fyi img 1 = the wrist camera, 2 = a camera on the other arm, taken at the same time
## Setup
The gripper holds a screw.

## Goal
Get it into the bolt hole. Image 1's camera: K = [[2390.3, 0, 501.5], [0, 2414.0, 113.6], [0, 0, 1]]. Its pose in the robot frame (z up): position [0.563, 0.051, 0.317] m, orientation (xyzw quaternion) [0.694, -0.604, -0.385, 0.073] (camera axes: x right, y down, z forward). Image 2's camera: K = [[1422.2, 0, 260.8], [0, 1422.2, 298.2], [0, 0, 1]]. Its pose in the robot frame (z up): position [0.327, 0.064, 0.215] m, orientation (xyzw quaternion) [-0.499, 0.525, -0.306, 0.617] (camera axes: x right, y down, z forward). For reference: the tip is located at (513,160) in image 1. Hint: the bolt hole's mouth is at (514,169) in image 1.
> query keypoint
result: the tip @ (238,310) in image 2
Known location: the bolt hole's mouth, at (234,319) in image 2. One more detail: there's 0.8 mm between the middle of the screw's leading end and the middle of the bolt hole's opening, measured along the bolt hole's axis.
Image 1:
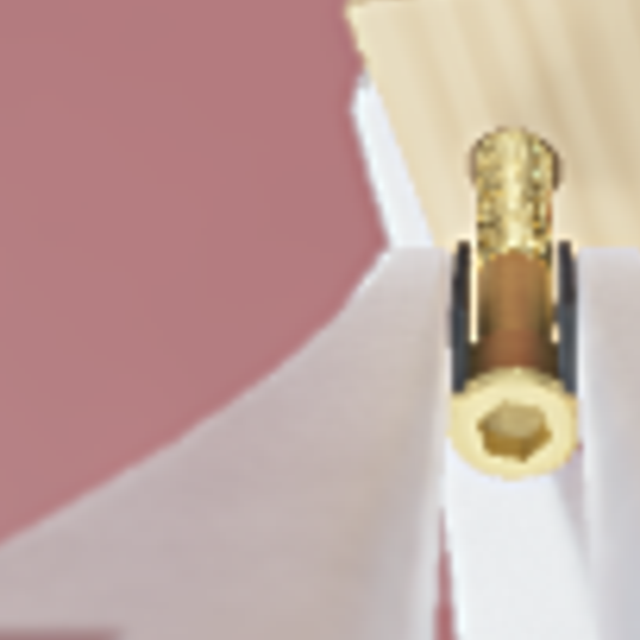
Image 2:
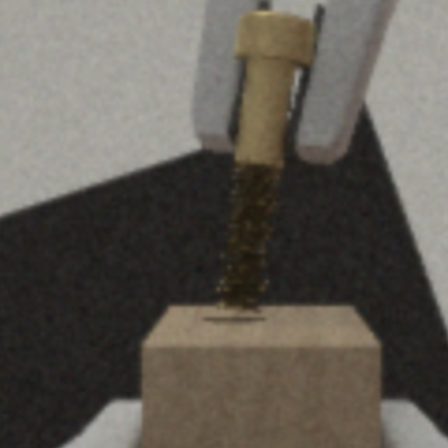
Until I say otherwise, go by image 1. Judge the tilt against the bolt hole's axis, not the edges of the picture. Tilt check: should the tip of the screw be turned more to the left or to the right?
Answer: right
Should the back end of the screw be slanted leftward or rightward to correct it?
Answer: It should be slanted leftward.
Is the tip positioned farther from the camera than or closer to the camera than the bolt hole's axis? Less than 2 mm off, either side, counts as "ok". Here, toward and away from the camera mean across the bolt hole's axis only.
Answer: ok
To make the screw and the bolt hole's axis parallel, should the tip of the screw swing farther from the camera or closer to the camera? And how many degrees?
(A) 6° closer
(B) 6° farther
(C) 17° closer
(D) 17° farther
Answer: A
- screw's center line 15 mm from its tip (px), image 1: (513,288)
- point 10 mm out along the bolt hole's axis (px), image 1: (496,262)
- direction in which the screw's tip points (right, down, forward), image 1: [0.00, -0.50, 0.87]
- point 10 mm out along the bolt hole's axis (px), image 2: (234,218)
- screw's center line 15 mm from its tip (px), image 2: (259,160)
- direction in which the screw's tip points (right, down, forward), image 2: [-0.14, 0.99, 0.03]
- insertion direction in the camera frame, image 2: [0.00, 1.00, 0.08]
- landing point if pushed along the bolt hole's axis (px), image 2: (238,318)
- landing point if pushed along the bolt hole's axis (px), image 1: (514,153)
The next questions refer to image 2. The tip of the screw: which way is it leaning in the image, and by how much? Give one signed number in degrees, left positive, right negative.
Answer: 8°
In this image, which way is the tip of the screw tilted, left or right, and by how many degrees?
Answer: Left, 8 degrees
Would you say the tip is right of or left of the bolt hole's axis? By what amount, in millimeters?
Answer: 0.4 mm right
